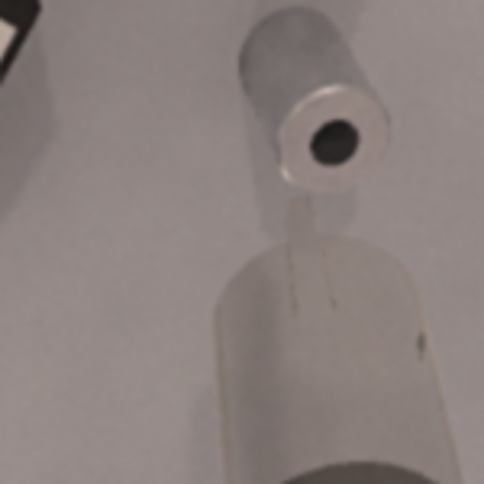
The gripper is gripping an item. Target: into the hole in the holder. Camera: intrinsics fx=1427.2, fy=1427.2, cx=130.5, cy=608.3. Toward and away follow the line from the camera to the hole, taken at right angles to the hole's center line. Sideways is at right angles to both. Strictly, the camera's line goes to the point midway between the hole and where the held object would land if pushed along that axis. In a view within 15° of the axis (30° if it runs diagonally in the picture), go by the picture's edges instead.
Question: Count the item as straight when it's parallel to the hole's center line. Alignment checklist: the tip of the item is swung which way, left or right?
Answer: right

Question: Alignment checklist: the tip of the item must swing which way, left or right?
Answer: left

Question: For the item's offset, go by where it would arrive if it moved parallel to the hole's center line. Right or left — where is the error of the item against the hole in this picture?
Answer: Left
